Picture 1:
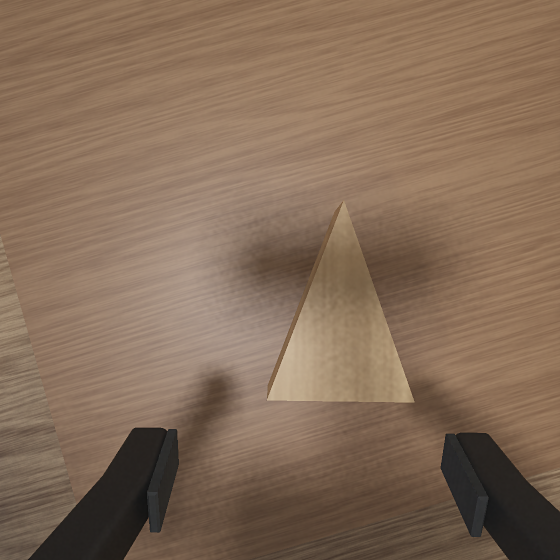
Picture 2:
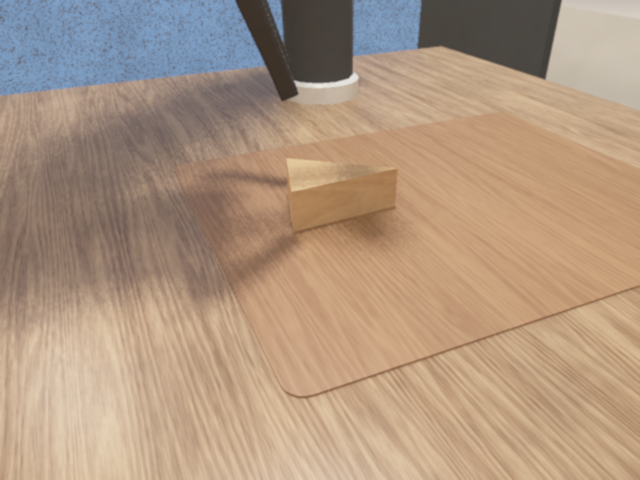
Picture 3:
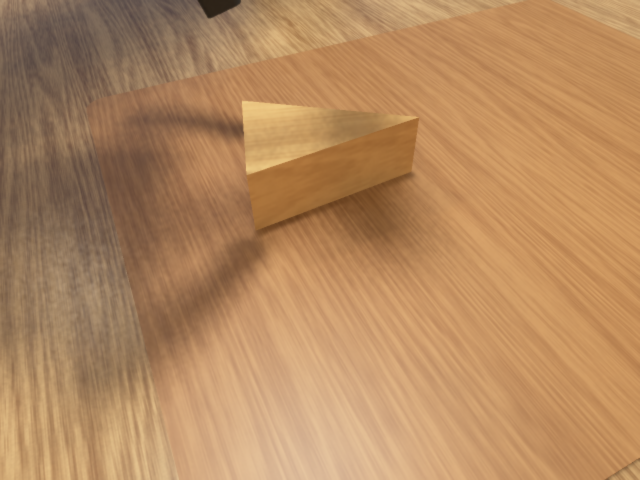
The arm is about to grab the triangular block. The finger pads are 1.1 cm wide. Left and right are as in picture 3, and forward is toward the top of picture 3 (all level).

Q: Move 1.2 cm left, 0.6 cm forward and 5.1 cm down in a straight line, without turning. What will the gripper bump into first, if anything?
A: Nothing
